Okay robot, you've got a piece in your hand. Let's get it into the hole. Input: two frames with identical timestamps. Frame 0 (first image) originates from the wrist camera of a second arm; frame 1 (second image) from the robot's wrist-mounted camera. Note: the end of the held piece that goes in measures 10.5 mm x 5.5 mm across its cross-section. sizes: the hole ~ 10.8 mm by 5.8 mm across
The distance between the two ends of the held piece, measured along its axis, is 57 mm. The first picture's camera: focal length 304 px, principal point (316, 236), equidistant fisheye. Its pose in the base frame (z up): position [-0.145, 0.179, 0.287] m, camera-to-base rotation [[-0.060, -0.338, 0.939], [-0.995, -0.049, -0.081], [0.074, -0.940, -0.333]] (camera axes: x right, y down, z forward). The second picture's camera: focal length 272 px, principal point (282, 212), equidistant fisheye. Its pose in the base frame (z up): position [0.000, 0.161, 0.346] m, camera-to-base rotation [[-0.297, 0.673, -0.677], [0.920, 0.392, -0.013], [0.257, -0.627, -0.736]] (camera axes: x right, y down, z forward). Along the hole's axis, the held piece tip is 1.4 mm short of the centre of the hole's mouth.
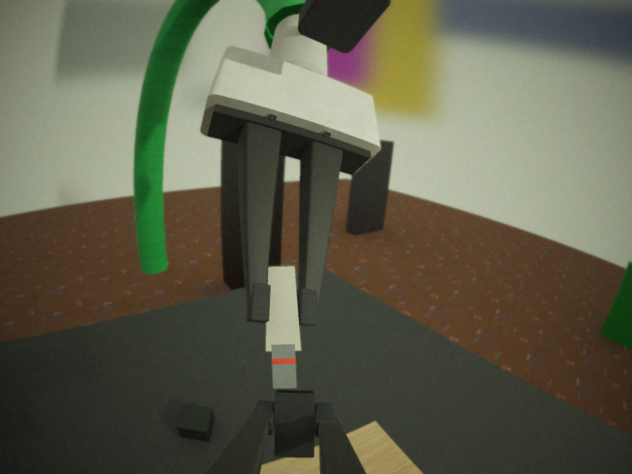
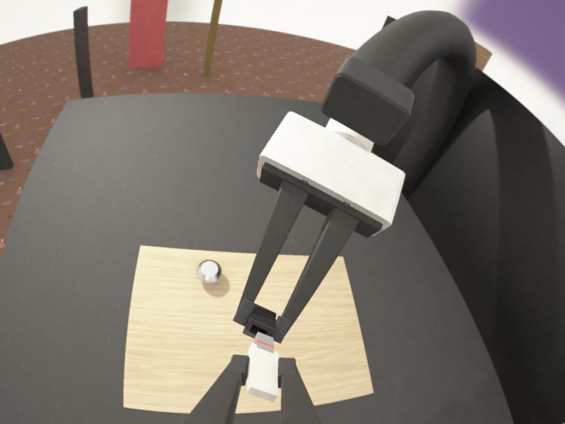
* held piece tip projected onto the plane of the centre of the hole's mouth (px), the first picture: (285, 390)
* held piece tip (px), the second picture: (263, 338)
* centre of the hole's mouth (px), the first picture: (295, 391)
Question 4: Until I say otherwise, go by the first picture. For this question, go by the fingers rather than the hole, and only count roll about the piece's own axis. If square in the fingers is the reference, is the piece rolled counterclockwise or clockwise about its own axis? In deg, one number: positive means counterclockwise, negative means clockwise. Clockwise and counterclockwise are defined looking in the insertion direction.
-22
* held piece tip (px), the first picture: (285, 387)
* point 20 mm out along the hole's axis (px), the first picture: (295, 348)
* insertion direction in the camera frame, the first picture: [-0.01, 0.92, -0.38]
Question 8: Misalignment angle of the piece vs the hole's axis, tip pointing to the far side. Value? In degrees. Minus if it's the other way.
0
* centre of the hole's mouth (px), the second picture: (258, 331)
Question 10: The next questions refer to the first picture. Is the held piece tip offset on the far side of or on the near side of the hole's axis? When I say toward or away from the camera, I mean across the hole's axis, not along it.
far side
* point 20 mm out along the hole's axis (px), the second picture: (255, 346)
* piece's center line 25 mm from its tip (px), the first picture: (283, 334)
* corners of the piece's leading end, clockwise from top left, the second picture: (258, 331), (272, 337), (269, 344), (254, 338)
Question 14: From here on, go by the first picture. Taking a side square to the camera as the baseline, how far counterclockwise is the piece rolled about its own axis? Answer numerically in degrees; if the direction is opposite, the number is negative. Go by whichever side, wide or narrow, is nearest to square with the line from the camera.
-2
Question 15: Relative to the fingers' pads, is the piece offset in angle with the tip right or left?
right
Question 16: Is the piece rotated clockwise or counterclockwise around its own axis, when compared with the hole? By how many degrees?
1 degree counterclockwise
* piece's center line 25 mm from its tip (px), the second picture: (263, 358)
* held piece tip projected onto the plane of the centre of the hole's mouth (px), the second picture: (263, 337)
